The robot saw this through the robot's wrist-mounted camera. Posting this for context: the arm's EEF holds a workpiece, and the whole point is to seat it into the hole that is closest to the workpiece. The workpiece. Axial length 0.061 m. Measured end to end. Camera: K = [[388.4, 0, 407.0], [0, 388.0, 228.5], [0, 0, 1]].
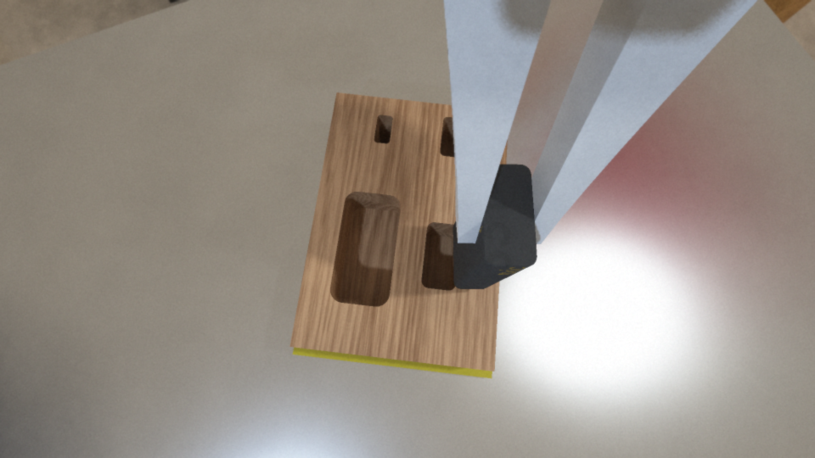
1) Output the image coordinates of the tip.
[470, 254]
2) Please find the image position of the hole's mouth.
[441, 255]
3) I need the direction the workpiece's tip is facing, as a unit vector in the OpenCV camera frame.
[-0.01, 0.25, 0.97]
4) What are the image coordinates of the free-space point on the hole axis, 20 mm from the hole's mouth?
[446, 246]
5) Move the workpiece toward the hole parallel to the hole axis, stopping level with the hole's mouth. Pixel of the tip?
[466, 258]
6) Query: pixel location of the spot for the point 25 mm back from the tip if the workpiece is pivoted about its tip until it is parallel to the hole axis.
[482, 241]
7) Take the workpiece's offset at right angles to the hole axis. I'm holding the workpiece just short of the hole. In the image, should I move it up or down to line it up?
up
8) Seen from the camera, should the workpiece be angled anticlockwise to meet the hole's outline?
No
